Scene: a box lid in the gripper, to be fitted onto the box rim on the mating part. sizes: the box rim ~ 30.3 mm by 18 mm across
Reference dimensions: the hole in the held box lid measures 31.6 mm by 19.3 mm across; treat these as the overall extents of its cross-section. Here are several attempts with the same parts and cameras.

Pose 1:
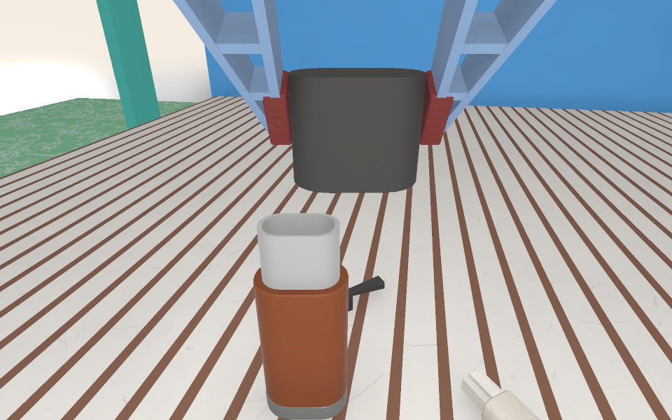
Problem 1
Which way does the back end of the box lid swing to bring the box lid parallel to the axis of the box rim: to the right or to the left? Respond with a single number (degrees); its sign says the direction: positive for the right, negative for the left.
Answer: -0.1

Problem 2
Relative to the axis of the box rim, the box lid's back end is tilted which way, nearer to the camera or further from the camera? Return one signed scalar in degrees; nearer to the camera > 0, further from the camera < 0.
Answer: -0.8

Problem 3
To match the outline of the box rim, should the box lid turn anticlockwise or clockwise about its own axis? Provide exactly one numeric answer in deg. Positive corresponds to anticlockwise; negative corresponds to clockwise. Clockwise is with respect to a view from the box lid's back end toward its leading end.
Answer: -1.0

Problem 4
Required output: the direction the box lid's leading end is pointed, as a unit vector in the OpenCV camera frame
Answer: [0.00, 0.90, 0.44]

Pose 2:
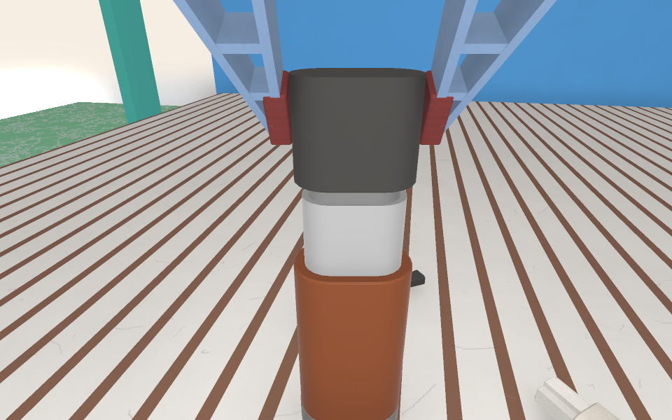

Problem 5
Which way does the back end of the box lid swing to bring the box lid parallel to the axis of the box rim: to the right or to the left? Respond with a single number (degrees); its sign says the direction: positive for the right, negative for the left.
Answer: 0.0

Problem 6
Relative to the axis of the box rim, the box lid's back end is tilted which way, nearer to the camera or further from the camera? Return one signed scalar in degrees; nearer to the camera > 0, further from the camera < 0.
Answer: 0.0

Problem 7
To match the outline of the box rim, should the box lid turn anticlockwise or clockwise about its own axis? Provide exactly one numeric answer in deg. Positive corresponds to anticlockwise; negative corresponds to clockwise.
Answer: 0.0

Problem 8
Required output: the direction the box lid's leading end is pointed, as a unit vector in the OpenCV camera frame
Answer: [0.00, 0.90, 0.44]

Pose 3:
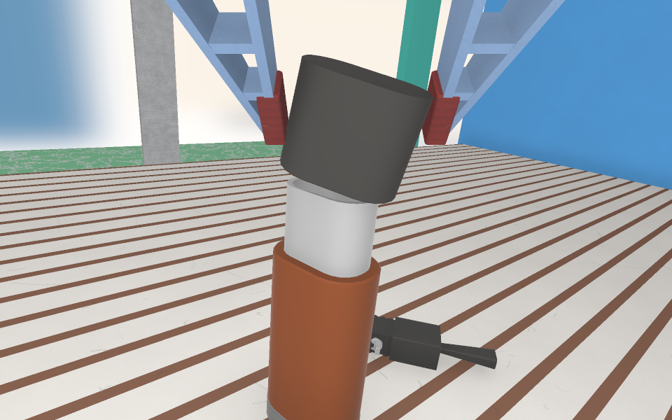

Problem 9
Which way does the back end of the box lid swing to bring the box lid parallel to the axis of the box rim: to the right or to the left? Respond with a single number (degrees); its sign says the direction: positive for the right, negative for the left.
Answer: -10.2

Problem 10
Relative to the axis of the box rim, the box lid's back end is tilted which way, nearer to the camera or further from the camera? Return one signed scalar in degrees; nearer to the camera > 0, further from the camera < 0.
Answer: 8.7

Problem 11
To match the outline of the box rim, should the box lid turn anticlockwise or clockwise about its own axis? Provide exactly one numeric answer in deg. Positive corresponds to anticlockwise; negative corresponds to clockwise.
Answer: -25.1

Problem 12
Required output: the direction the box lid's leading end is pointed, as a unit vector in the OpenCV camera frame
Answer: [-0.26, 0.85, 0.47]

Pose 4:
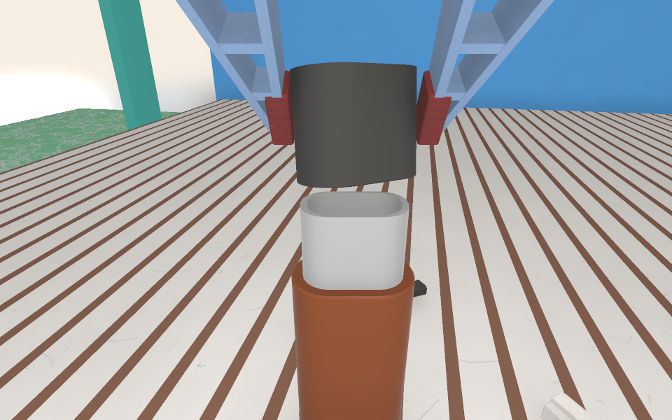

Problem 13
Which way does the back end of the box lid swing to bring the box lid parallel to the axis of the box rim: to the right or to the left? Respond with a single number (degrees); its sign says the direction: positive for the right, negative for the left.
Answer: 3.0

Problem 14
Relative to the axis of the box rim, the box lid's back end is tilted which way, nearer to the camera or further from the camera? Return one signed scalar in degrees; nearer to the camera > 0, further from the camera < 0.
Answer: -11.3

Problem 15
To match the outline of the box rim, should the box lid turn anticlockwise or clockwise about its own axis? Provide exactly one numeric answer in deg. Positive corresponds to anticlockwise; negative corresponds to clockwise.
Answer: -31.4

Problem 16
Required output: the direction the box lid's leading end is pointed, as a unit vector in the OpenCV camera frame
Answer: [0.04, 0.97, 0.23]

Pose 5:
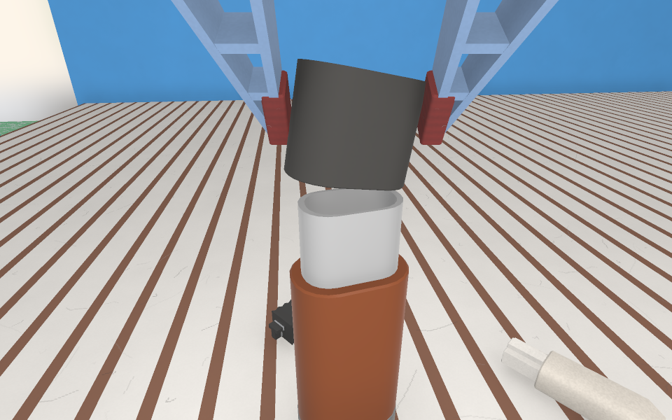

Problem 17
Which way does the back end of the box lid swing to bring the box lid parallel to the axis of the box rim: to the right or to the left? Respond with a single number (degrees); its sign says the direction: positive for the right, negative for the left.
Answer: -9.1

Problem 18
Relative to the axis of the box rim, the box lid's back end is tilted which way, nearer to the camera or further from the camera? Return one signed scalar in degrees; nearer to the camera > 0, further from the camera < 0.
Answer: -7.5

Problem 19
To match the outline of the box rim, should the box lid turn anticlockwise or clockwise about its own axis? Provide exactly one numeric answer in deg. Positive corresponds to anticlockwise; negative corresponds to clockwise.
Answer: -4.3

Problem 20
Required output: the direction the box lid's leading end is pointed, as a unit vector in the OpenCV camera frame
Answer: [-0.16, 0.93, 0.32]

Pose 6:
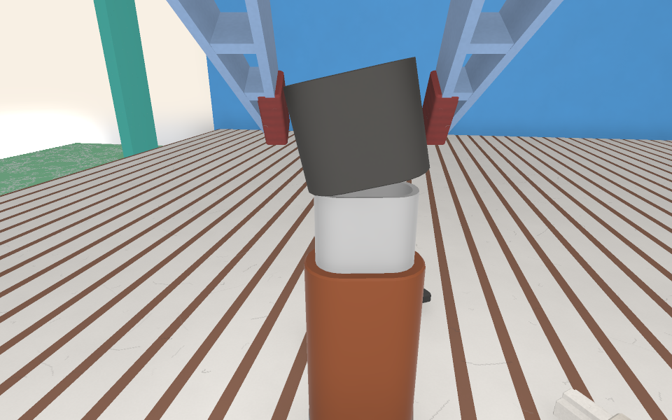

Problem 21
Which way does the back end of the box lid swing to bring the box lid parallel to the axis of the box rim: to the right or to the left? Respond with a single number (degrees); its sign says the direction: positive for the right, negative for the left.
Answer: 11.9

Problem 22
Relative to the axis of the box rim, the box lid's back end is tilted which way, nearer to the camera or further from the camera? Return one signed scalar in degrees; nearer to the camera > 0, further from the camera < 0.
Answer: 1.3

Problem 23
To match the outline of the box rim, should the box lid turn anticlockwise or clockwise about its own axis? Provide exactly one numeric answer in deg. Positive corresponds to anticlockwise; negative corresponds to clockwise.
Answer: 1.0

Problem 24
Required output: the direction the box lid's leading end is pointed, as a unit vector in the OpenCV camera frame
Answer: [0.21, 0.92, 0.34]

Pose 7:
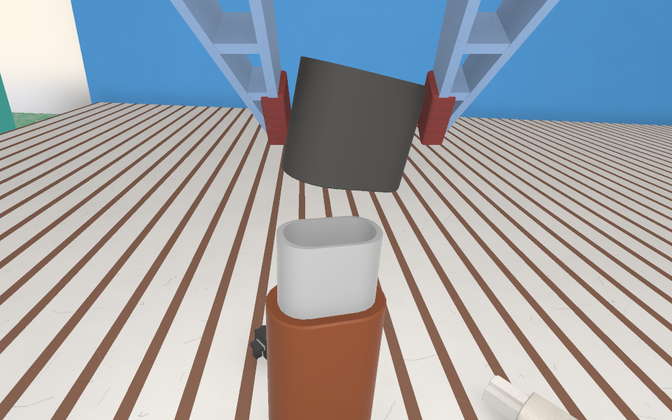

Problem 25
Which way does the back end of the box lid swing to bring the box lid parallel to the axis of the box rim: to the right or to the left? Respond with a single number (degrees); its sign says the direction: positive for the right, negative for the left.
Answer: -9.3

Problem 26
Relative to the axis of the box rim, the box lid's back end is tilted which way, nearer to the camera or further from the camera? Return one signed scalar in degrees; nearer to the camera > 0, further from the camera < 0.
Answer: -4.7

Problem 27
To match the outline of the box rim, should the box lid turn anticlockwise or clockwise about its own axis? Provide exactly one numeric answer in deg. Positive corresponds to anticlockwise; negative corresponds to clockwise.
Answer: -10.1

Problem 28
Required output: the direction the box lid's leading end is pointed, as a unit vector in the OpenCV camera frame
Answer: [-0.22, 0.92, 0.33]

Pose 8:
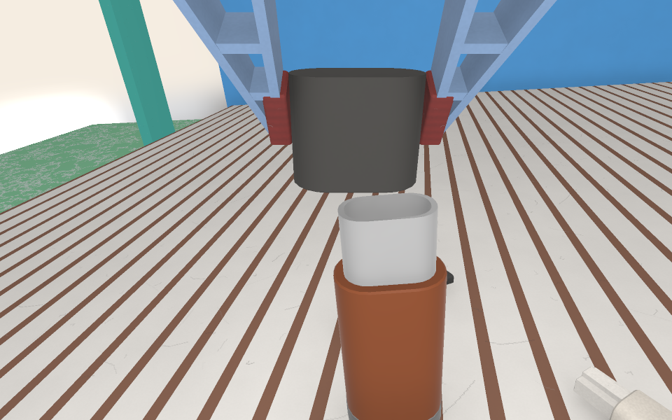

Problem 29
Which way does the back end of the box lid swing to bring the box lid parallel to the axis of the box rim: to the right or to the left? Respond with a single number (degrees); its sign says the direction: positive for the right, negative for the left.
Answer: -5.0

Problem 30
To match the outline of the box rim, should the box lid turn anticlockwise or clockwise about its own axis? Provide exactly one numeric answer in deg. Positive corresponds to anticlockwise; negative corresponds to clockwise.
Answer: 0.0

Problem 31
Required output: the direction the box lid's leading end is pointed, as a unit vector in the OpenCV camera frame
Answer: [0.00, 0.90, 0.44]
